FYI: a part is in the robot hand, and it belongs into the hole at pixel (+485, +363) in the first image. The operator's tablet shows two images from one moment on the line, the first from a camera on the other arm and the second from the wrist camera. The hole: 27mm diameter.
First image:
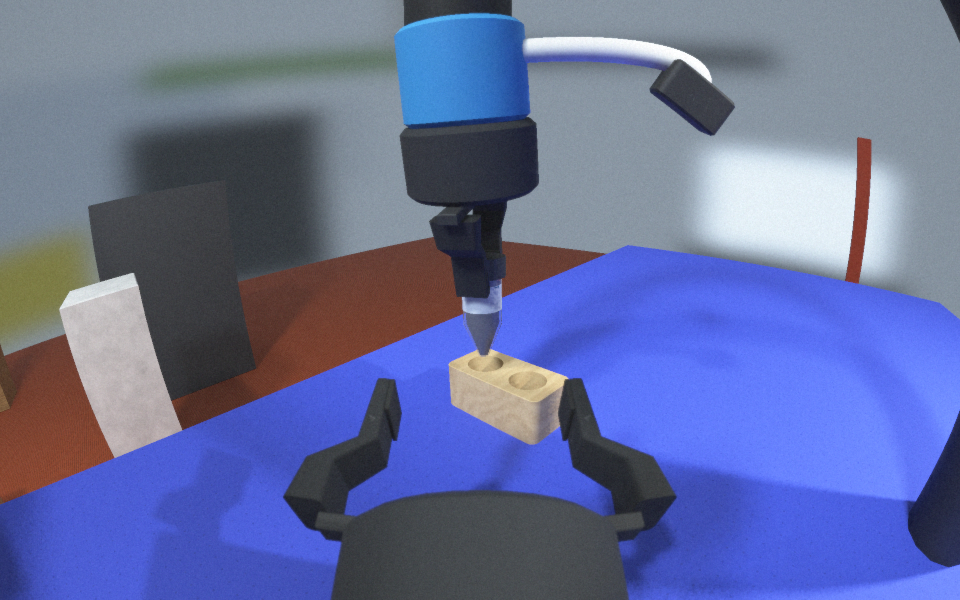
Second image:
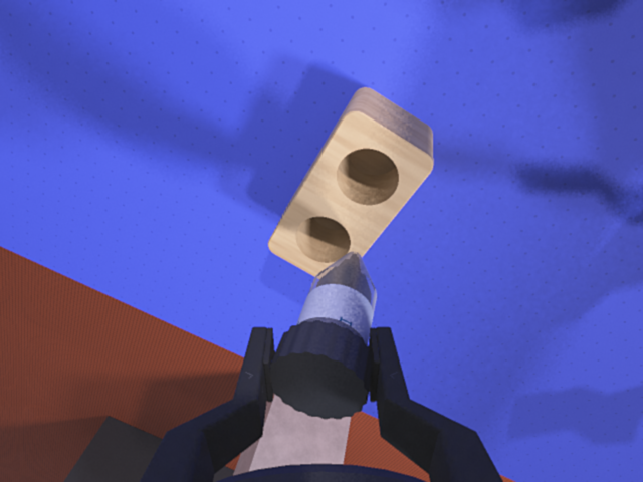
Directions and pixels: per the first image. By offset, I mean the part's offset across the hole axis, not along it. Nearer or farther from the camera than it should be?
nearer
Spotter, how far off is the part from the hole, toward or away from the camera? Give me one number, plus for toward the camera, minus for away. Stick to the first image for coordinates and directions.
+17.5 mm
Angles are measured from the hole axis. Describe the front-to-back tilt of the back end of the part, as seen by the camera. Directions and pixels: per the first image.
Leaning away from the camera
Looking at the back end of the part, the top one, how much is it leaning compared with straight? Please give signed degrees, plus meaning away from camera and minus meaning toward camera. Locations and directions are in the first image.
+2°
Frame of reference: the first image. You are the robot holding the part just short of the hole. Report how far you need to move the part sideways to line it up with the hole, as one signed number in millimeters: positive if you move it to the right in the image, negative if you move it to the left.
+1.1 mm
